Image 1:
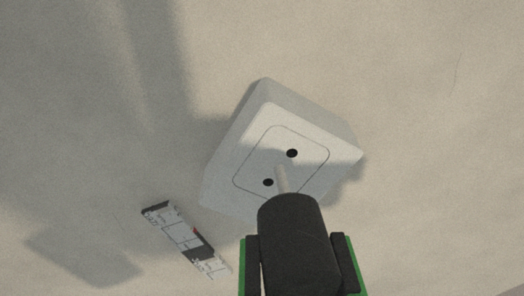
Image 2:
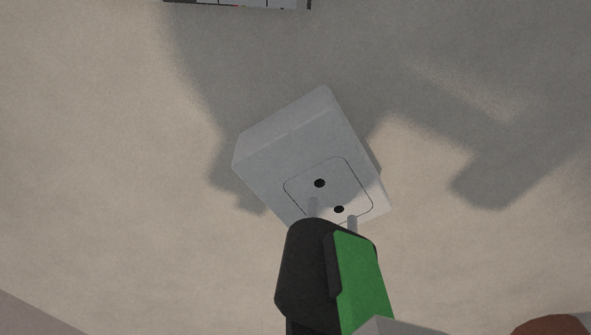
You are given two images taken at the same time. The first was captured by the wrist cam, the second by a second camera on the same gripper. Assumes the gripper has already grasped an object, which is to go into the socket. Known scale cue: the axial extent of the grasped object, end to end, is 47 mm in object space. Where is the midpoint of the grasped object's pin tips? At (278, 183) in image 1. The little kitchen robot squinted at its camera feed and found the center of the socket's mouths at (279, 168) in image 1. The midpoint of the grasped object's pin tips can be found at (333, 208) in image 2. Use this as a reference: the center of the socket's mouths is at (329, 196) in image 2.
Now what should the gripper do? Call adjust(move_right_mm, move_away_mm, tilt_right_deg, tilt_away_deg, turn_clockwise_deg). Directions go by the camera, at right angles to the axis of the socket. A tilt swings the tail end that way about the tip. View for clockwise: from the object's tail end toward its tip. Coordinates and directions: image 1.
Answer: adjust(1.4, -0.1, -5, -8, 32)
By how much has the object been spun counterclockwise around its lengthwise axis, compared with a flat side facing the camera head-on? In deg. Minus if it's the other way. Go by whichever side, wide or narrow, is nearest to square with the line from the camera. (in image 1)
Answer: -10
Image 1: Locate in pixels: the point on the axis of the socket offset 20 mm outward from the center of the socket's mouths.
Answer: (283, 201)
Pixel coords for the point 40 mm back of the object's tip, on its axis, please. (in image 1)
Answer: (298, 280)
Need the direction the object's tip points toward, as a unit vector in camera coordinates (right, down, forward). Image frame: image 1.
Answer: [-0.13, -0.69, 0.72]
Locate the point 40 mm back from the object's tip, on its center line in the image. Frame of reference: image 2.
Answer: (329, 296)
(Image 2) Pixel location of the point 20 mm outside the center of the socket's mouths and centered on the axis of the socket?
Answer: (335, 229)
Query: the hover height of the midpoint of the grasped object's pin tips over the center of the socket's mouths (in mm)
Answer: 9 mm
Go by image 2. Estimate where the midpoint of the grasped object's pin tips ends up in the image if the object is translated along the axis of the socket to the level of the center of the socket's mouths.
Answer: (330, 194)
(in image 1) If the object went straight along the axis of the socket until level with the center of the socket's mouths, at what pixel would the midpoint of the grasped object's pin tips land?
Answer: (276, 168)
